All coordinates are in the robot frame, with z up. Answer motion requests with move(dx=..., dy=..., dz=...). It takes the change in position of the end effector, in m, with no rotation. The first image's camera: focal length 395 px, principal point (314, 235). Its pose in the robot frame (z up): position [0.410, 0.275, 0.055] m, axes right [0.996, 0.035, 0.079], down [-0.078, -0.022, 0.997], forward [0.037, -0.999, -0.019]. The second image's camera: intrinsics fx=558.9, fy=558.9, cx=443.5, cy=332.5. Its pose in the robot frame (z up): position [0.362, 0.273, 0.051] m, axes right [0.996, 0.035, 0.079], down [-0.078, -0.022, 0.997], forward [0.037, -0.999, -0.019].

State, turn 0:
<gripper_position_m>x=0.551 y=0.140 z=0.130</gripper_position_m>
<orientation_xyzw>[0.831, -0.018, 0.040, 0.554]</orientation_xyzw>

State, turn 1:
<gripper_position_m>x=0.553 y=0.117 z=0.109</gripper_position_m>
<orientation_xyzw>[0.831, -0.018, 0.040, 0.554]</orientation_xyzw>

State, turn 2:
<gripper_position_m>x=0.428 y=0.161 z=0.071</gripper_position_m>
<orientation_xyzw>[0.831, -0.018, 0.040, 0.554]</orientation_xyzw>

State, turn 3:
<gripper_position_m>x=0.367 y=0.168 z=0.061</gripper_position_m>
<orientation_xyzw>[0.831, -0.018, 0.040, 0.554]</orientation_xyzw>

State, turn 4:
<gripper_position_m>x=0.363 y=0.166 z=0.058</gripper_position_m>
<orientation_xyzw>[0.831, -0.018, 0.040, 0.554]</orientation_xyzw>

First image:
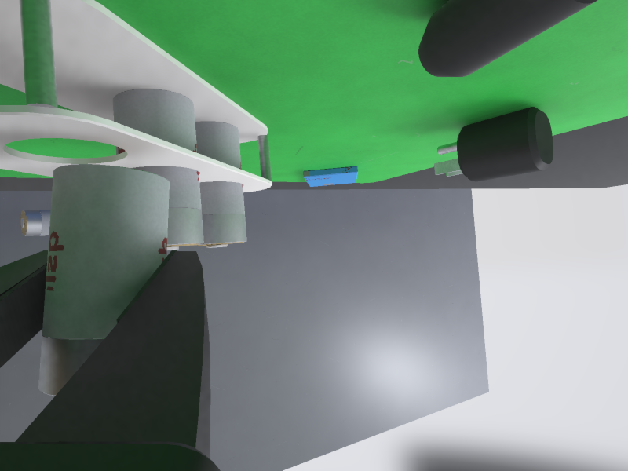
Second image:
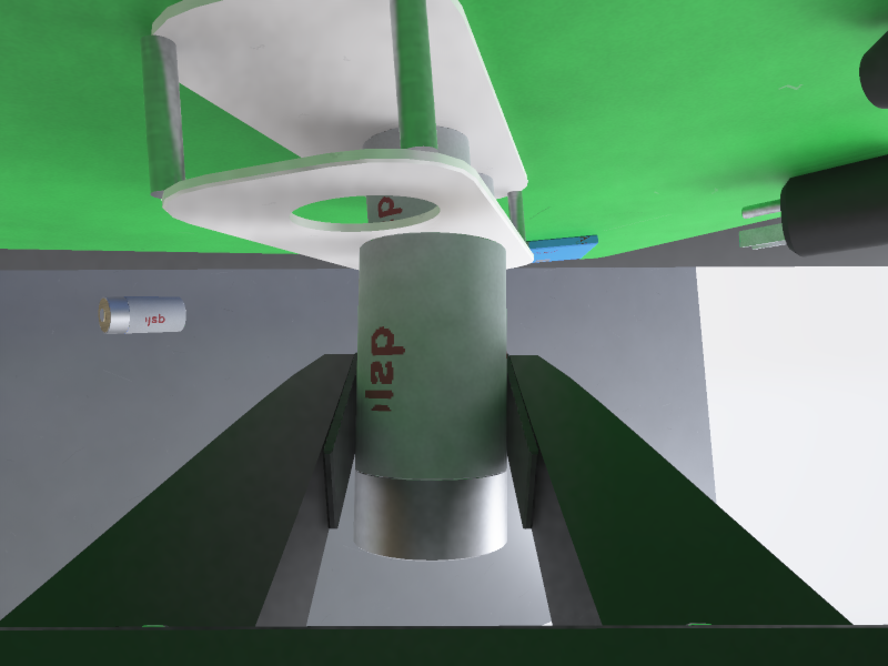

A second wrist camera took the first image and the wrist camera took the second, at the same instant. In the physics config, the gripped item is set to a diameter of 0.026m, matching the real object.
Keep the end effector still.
move(dx=0.000, dy=0.000, dz=0.000)
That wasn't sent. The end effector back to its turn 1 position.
move(dx=0.190, dy=-0.049, dz=0.051)
